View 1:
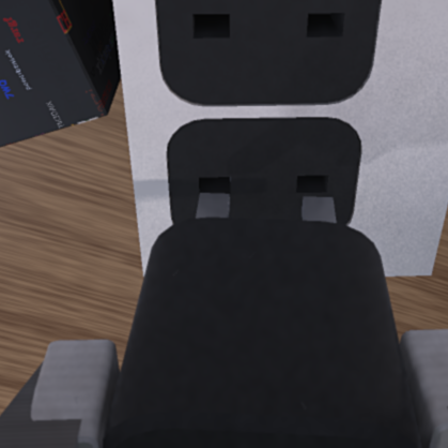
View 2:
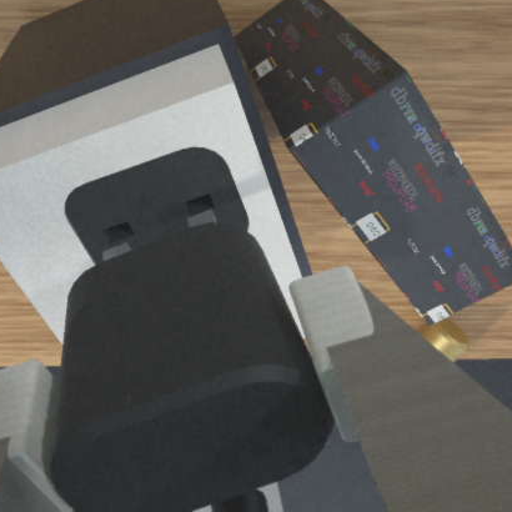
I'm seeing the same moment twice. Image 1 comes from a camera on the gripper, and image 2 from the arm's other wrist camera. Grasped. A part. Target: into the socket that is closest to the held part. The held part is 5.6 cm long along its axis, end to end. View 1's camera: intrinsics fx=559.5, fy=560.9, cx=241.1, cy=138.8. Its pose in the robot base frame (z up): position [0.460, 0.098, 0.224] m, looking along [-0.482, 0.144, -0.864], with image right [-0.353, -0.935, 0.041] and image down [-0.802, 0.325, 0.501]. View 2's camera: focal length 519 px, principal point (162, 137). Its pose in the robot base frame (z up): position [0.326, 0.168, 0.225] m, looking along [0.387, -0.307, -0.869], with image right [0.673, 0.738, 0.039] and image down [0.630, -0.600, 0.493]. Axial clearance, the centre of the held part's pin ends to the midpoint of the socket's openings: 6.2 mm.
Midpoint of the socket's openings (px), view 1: (263, 185)
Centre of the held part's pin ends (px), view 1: (265, 200)
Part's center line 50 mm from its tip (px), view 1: (261, 430)
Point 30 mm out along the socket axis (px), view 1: (276, 281)
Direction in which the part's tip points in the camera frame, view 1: [0.05, -0.56, 0.83]
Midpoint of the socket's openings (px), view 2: (158, 219)
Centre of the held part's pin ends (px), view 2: (159, 235)
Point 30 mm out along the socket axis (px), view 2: (163, 311)
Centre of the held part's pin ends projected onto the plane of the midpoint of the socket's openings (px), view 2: (158, 219)
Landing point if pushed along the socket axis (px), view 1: (263, 184)
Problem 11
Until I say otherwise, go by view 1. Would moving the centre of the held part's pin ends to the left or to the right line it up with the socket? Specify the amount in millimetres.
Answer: 0 mm
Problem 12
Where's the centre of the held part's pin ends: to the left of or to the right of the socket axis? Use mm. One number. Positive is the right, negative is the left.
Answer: 0
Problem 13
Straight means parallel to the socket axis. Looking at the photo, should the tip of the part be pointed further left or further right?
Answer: It should be pointed further left.
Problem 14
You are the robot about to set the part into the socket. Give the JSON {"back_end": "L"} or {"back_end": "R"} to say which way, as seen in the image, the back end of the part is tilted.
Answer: {"back_end": "L"}
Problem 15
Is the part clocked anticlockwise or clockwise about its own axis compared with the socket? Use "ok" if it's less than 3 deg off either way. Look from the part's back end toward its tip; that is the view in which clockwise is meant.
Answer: ok
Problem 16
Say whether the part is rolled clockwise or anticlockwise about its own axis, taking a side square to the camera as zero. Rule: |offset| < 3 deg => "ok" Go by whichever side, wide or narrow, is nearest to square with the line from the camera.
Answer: ok
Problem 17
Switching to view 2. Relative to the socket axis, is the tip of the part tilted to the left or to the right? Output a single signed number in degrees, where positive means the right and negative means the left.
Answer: -4
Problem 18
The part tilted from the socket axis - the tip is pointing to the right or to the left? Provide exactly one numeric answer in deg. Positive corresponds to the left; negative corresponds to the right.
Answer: 4
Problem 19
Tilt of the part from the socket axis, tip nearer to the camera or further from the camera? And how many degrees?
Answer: Further, 5 deg
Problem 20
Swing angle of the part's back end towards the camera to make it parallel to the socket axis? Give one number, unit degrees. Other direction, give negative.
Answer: -5
